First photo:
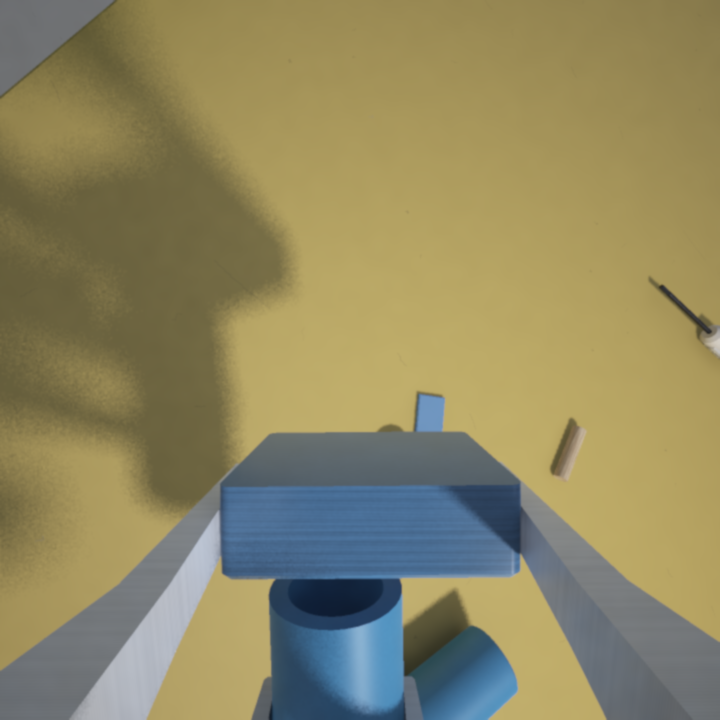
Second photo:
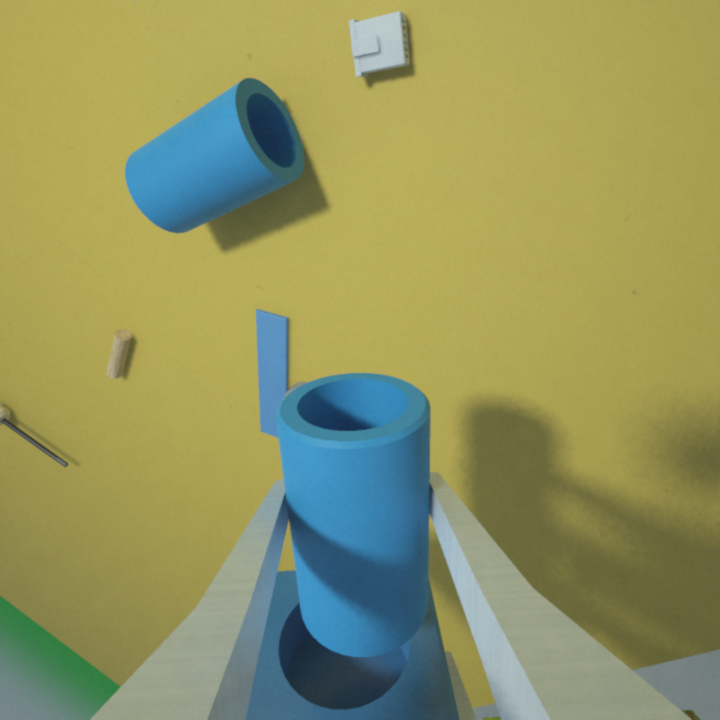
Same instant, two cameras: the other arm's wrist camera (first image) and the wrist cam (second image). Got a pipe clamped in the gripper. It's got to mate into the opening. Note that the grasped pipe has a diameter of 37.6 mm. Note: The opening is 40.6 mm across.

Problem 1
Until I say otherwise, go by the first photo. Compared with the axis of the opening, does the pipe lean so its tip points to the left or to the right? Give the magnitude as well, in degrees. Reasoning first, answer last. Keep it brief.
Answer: Tip at x=336, y=586
30 mm back along its center line: x=338, y=687
If it were straight, that would be at x=337, y=689
The difference has a component of 1.4 px to the right
At about 3.48 px/mm, that's 1.4 / 3.48 = 0.4 mm
Its rear end leans asin(0.4 / 30) = 1° that way, so its tip points to the left
Answer: left, 1 degree
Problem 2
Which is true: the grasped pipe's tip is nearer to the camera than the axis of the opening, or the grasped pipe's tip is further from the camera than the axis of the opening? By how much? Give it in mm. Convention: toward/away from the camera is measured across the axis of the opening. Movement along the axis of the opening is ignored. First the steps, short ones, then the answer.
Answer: The first photo: tip at x=336, y=586, opening at x=358, y=526
The second photo: tip at x=364, y=595, opening at x=344, y=637
Let g be the gap along the axis, d the offset away from the first photo's camera, and s the offset to the right in the first photo
s ≈ -6.6 mm
In the first photo it looks 16.2 mm out along the axis: 0.93 g - 0.38 d - 0.01 s = 16.2
In the second photo it looks 10.2 mm out along the axis: 0.58 g + 0.81 d + 0.07 s = 10.2
Solving: g = 17.6 mm, d = 0.6 mm
Answer: further, 0.6 mm
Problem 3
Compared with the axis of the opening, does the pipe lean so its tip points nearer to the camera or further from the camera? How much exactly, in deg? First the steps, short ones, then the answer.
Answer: Tip at x=336, y=586
30 mm back along its center line: x=338, y=687
If it were straight, that would be at x=337, y=689
The difference has a component of 2.0 px further from the camera
At about 2.64 px/mm, that's 2.0 / 2.64 = 0.8 mm
Its rear end leans asin(0.8 / 30) = 2° that way, so its tip points nearer to the camera
Answer: nearer, 2 degrees
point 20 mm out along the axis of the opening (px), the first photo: x=359, y=595
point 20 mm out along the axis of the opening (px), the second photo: x=341, y=591
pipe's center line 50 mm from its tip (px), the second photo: x=355, y=451
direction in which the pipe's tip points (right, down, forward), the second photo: [0.04, 0.93, 0.37]
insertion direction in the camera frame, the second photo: [0.03, 0.92, 0.39]
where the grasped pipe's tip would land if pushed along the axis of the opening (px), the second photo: x=365, y=635
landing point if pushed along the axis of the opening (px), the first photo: x=335, y=525
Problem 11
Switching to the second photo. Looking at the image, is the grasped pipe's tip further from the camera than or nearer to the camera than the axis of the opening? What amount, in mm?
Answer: further, 0.2 mm
